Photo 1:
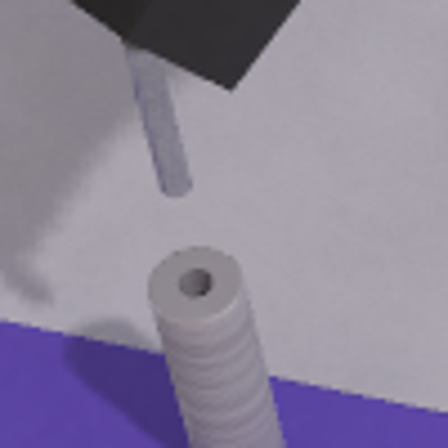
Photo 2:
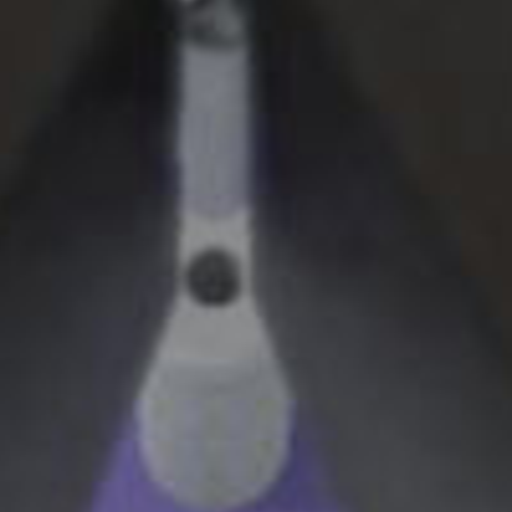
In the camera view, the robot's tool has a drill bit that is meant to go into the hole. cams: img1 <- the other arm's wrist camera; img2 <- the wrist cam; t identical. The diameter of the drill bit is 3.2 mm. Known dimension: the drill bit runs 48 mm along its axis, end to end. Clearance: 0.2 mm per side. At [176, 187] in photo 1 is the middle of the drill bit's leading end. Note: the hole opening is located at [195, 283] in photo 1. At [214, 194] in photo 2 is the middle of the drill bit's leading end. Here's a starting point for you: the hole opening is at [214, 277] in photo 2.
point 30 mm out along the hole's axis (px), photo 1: [144, 88]
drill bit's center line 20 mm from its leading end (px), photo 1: [141, 49]
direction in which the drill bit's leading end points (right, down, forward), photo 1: [0.02, 0.49, 0.87]
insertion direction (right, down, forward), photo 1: [0.02, 0.49, 0.87]
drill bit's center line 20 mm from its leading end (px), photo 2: [214, 35]
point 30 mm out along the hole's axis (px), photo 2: [214, 62]
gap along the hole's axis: 14.7 mm
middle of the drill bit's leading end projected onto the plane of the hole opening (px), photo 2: [215, 289]
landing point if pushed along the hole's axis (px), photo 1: [200, 278]
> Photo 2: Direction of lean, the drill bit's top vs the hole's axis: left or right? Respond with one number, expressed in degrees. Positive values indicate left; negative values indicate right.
0
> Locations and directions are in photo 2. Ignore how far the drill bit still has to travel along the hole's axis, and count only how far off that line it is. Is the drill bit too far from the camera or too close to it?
Too close to the camera, by 0.7 mm.
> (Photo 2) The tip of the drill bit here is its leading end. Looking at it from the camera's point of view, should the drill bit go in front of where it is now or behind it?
behind
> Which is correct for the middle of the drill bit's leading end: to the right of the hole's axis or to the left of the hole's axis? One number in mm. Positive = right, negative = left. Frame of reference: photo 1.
0.6
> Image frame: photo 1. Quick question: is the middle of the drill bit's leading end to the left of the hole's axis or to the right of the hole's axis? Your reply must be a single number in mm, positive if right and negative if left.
0.6
